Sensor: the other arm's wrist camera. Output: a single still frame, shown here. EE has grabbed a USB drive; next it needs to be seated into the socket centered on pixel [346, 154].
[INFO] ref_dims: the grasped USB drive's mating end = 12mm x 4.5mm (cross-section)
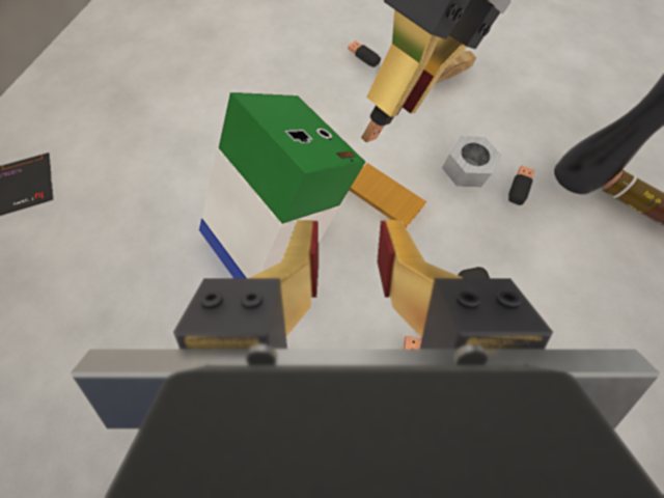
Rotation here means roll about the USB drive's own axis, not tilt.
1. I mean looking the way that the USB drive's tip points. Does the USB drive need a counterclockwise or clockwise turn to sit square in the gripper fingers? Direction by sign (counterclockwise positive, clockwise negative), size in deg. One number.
-2
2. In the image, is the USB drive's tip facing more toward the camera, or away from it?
Away
